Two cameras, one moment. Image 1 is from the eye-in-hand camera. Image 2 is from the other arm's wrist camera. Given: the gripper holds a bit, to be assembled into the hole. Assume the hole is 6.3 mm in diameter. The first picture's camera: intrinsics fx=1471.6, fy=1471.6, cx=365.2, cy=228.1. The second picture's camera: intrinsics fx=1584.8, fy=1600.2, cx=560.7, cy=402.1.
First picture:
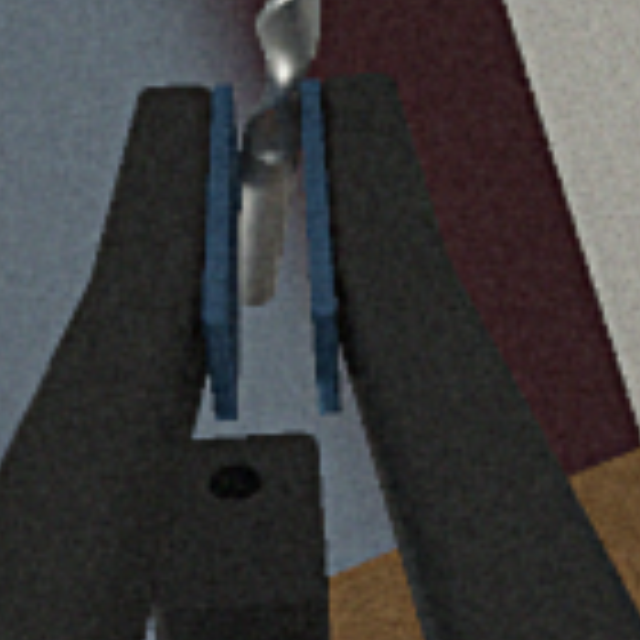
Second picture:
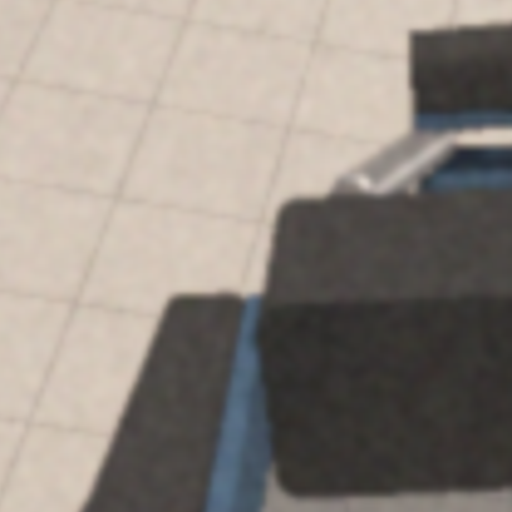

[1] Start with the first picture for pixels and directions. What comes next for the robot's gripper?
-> Tilt the bit's tail end 7.2° left and 20.9° to the far side, pivoting on its leading end. Shift the bit 4 mm left and 2 mm to the near side. Then guide it straight in.

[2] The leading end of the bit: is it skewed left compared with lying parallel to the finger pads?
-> Yes
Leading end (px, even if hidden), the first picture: [250, 288]
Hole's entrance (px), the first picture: [235, 478]
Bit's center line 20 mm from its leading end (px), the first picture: [266, 180]
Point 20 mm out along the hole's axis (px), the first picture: [220, 350]
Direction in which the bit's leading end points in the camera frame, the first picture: [-0.14, 0.58, 0.81]
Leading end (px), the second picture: [351, 200]
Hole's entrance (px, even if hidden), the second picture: [362, 284]
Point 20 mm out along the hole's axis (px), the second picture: [369, 192]
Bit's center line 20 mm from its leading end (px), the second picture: [416, 153]
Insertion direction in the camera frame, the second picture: [0.07, 0.55, -0.83]
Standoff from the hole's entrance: 27 mm
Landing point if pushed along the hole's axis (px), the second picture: [340, 321]
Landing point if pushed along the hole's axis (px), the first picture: [268, 462]

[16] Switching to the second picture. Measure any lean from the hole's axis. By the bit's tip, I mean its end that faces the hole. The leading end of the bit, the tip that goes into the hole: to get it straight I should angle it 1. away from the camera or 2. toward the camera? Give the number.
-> 1

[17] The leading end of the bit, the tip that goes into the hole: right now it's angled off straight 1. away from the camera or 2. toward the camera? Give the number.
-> 2
